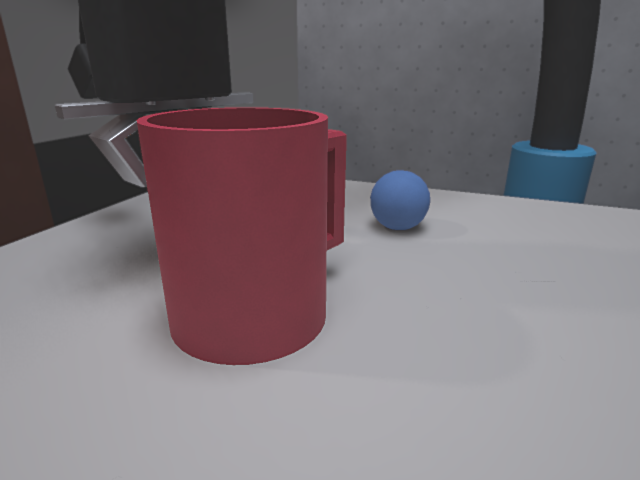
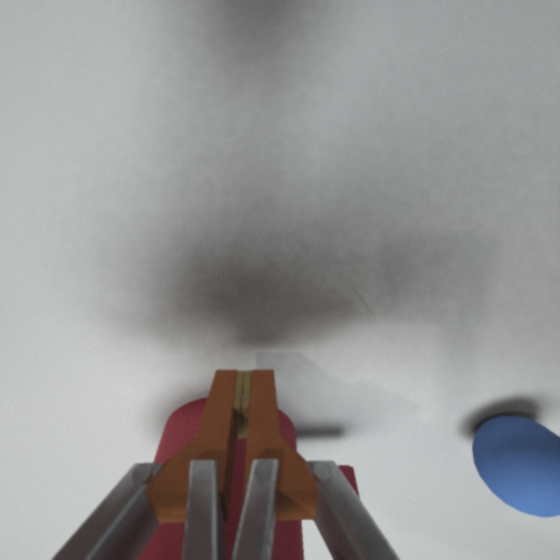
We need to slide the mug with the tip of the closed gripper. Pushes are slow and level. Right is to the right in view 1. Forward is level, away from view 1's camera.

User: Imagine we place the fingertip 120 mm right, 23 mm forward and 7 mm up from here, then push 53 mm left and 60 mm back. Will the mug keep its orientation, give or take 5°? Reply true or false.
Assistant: true
